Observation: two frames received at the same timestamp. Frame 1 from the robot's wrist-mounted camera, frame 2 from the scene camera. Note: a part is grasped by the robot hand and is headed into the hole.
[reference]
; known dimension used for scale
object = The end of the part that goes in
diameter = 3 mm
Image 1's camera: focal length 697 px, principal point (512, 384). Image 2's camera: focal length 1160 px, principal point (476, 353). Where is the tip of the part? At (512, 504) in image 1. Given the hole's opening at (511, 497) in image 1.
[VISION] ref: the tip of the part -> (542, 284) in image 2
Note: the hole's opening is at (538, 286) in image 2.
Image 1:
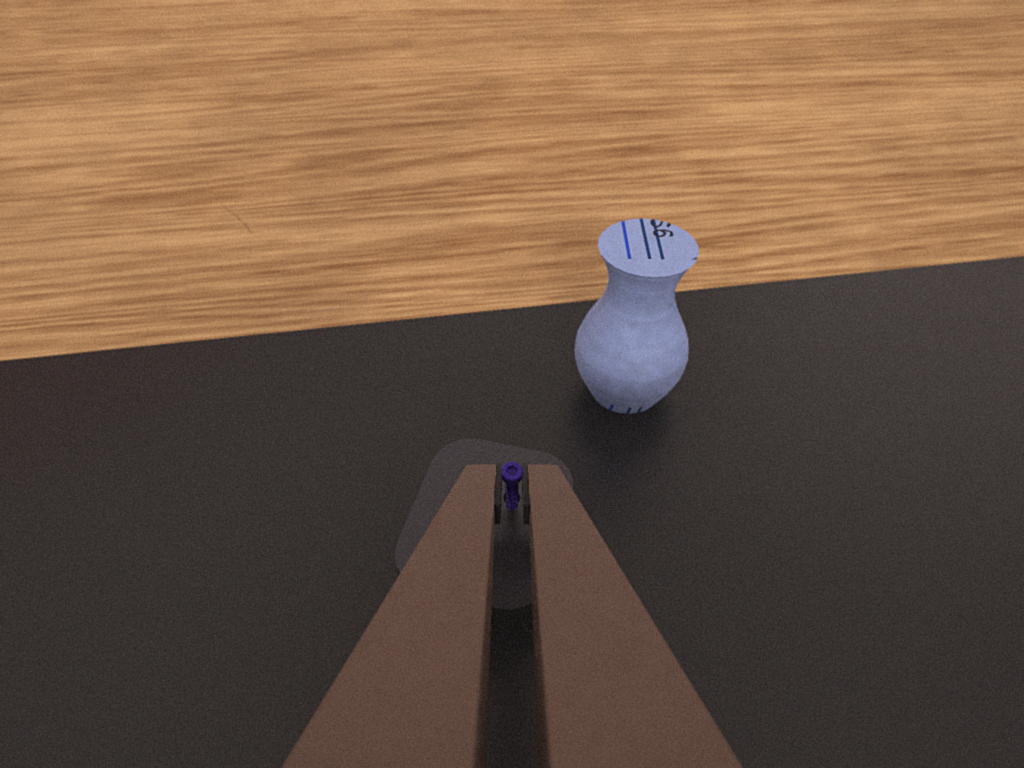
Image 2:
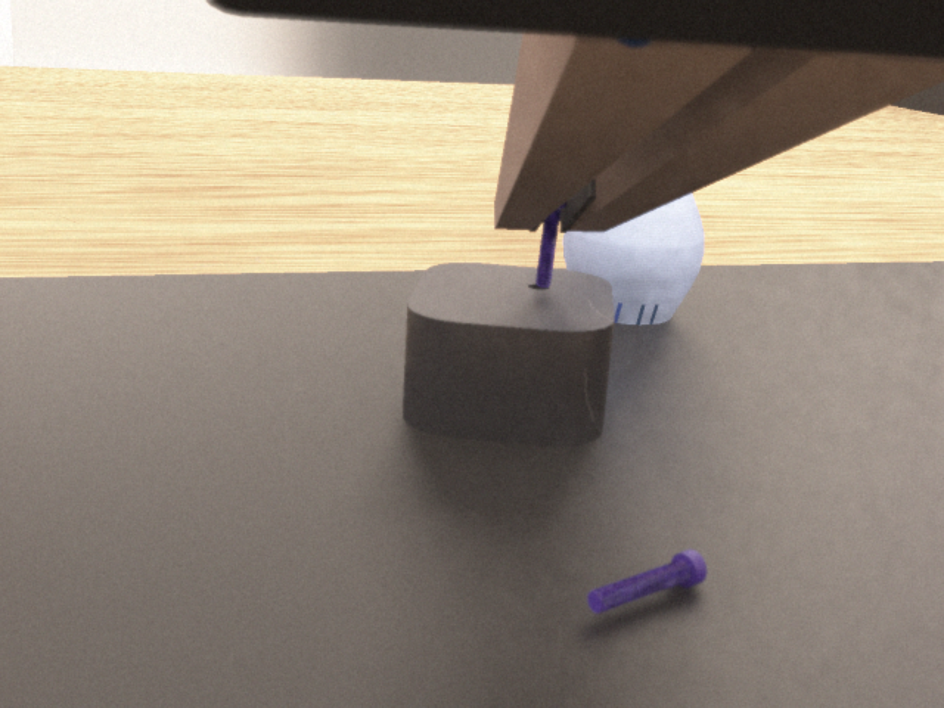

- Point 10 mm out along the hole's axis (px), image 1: (511, 472)
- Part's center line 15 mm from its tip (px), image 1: (512, 477)
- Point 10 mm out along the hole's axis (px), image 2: (543, 235)
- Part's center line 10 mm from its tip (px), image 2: (549, 234)
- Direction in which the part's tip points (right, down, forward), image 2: [-0.09, 0.87, 0.48]
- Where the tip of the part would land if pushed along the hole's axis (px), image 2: (542, 290)
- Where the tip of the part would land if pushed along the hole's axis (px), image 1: (512, 507)
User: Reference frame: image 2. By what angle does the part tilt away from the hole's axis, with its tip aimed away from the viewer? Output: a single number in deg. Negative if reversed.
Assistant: 11
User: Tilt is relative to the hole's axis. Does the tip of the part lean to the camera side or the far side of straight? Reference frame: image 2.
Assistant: It leans to the far side, by 11°.
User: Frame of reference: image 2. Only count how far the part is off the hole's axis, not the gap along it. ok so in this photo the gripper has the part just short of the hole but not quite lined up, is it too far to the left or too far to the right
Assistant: too far to the right
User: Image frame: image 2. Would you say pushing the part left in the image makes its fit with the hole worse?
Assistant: No
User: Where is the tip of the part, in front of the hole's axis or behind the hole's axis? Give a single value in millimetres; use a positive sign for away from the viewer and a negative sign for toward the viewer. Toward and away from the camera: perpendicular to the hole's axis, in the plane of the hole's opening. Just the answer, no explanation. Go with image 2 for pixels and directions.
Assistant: -2.7
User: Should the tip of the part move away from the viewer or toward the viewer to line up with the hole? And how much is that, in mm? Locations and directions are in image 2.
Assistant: Away, 2.7 mm
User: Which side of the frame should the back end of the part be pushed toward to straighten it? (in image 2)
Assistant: Left
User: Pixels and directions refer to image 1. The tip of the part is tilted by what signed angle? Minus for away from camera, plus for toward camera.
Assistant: -11°
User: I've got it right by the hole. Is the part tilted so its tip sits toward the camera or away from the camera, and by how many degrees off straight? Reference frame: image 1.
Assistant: Tip away from the camera, 11°
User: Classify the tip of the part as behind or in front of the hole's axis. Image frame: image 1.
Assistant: In front
